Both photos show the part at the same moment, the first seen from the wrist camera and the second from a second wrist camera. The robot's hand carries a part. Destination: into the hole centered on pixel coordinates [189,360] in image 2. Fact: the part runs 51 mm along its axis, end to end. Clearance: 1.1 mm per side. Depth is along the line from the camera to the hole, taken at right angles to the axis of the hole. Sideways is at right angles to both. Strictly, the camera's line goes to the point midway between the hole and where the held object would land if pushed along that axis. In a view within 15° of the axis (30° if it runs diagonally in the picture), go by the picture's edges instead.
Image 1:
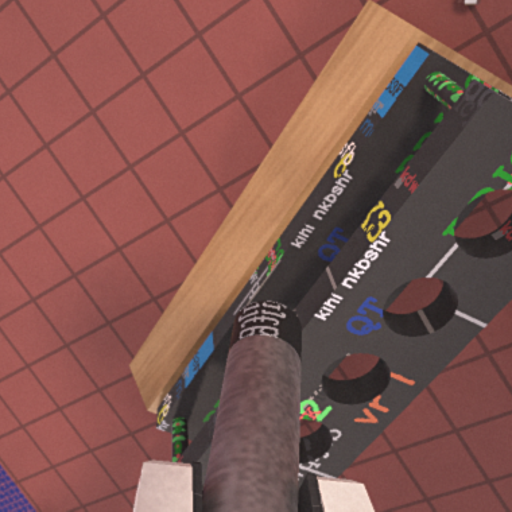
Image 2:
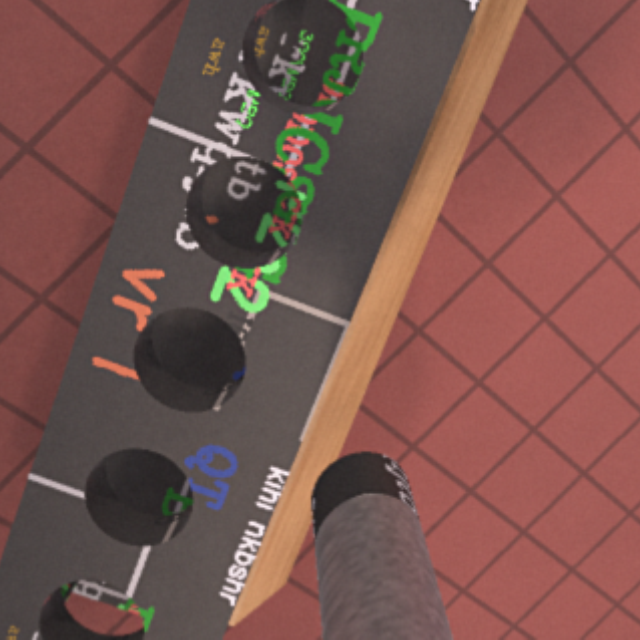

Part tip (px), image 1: x=267, y=327
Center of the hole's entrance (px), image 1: x=356, y=379
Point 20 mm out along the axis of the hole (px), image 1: x=382, y=452
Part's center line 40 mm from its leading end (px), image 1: x=250, y=496
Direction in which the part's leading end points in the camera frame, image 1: [0.18, -0.43, 0.88]
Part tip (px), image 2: x=360, y=495
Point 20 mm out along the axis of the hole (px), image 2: x=141, y=429
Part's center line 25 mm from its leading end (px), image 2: x=382, y=616
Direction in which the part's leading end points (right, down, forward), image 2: [-0.20, -0.20, 0.96]
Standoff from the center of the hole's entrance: 0.0054 m
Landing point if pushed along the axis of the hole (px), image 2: x=364, y=474
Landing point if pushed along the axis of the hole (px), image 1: x=264, y=311

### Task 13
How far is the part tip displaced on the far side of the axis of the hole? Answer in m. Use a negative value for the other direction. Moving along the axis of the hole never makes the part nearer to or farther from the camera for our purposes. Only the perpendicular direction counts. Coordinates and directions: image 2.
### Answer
0.0073

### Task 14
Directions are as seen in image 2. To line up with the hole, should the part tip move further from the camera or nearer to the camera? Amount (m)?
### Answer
Nearer, 0.0073 m

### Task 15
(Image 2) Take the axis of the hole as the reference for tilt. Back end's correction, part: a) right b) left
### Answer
b
